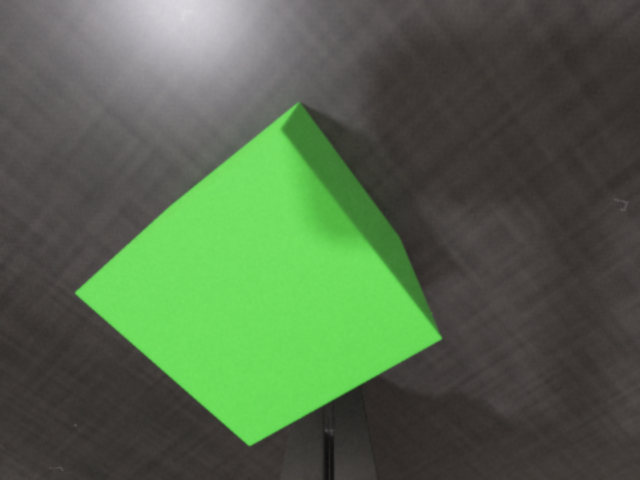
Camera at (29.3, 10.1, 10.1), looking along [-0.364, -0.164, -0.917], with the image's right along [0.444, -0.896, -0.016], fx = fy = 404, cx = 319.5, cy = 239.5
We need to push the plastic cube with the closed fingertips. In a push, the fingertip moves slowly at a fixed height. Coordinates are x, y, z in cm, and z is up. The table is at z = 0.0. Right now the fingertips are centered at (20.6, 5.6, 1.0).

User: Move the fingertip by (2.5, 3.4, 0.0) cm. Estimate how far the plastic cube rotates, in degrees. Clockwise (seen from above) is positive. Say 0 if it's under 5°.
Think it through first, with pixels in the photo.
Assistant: The push goes from (329, 415) to (256, 309).
In the photo, it goes mostly up.
The center of mass is at (276, 258). Projected to the push's height, it's at (282, 237).
The push's line passes left of the center of mass.
Pushing up, left of the center of mass, turns it clockwise.
Answer: 30
